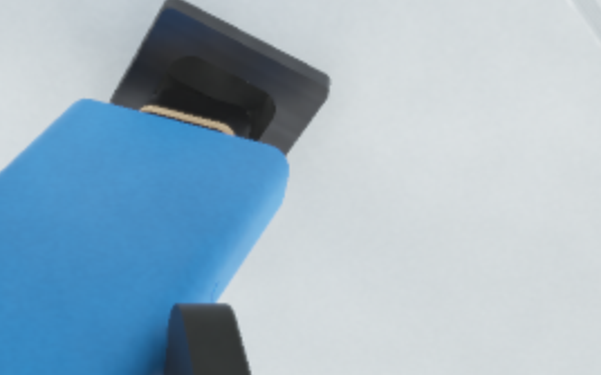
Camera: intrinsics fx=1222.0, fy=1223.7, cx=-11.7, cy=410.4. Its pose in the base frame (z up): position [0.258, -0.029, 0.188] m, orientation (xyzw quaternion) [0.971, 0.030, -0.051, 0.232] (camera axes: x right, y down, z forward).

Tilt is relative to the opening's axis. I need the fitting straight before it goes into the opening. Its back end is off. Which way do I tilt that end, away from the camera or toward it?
Away from the camera.
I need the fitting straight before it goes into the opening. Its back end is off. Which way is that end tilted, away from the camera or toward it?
Toward the camera.
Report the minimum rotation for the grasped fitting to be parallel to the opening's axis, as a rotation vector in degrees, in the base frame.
[6, 12, 5]
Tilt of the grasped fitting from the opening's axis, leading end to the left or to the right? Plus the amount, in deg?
Right, 13°
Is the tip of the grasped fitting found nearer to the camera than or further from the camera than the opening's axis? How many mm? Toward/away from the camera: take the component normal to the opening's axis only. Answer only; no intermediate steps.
Further, 1.9 mm
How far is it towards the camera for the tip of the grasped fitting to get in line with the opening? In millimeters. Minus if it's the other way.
1.9
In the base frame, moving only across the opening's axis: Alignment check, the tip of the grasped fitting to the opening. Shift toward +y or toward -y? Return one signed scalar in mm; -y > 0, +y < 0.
-1.7
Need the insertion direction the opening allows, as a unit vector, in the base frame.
[0.13, 0.32, -0.94]
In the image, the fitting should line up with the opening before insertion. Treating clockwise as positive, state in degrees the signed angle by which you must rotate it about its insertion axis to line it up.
+22°
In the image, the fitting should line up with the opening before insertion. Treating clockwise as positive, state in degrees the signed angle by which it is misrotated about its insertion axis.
-22°
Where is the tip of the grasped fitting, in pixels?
[200, 124]
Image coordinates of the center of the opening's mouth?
[213, 104]
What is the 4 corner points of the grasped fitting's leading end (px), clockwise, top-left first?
[158, 84], [252, 108], [242, 163], [150, 139]
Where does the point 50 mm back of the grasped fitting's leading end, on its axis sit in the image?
[11, 345]
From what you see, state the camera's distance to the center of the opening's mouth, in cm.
15.1 cm
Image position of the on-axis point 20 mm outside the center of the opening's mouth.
[190, 202]
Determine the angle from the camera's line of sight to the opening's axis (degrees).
31°
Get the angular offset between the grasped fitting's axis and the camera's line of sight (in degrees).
30°
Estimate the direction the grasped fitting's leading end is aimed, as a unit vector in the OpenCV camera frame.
[0.46, -0.56, 0.69]
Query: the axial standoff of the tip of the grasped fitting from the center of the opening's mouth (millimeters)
1.7 mm
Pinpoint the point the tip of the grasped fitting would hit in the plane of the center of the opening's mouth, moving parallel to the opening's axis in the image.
[202, 116]
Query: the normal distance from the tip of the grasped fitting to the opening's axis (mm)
2.2 mm
